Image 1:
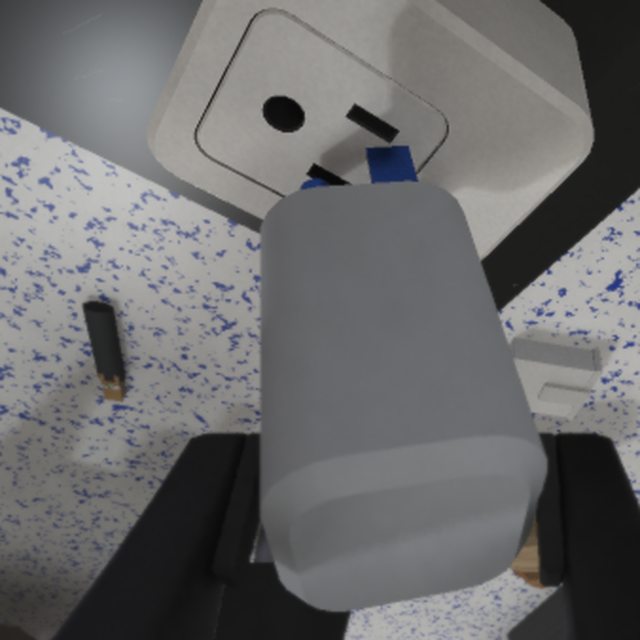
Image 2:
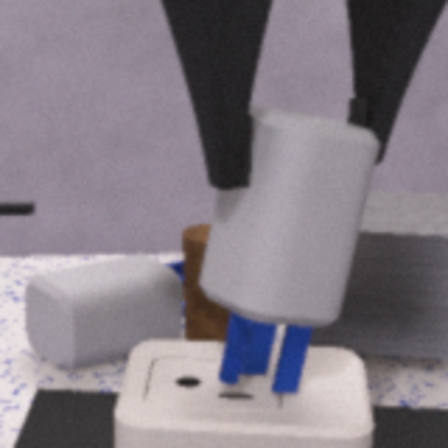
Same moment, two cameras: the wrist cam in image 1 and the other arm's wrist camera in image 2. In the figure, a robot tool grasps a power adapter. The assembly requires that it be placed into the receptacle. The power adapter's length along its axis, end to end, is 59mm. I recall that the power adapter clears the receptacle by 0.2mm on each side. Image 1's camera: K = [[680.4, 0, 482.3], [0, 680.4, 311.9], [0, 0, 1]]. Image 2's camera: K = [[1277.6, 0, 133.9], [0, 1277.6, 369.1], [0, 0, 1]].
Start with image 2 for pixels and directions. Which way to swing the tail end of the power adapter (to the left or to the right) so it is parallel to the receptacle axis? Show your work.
Leading end at (249, 382)
50 mm back along its center line: (298, 162)
If it were straight, that would be at (260, 164)
The difference has a component of 39.2 px to the right
At about 4.77 px/mm, that's 39.2 / 4.77 = 8.2 mm
Its tail end leans asin(8.2 / 50) = 9° that way, so its leading end points to the left
=> Left
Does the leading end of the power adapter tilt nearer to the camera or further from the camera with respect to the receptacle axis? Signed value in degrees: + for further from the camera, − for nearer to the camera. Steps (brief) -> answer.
If it were straight, the power adapter would be seen about 66° from end-on
It's seen about 75° from end-on
Its tail end leans 75 - 66 = 9° further from the camera, so its leading end points nearer to the camera
=> -9
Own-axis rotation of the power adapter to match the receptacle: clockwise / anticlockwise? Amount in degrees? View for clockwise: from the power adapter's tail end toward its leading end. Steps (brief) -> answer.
Across its leading end, its midline runs from (218, 381) to (279, 383)
Matched to the receptacle, that would run from (213, 375) to (285, 390)
So it's rolled about 32° anticlockwise
=> Clockwise, 32°
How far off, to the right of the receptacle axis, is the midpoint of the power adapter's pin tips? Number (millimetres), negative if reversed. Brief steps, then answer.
Leading end at (249, 382), receptacle at (214, 383)
Gap along the axis ≈ 2.2 mm
Pushed straight in, it lands at (249, 391)
Its miss has a component of 35.3 px to the right
Scale that way ≈ 4.44 px/mm
Offset = 35.3 / 4.44 = 8.0 mm
=> 8.0
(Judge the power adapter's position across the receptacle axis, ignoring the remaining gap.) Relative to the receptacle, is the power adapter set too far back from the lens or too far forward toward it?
Too far forward toward the lens, 3.8 mm.
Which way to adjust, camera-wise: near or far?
Far.
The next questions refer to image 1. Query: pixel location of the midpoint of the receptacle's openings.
(320, 135)
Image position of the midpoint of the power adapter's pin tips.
(354, 187)
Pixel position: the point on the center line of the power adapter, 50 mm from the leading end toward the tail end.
(399, 464)
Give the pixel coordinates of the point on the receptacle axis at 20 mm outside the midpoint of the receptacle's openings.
(295, 223)
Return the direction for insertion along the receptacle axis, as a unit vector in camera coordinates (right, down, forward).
[0.00, -0.74, 0.67]
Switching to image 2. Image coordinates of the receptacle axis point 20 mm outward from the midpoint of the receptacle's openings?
(217, 301)
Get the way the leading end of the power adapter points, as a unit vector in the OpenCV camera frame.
[-0.18, 0.95, 0.27]
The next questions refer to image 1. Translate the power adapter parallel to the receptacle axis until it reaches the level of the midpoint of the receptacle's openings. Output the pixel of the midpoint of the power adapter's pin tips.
(356, 178)
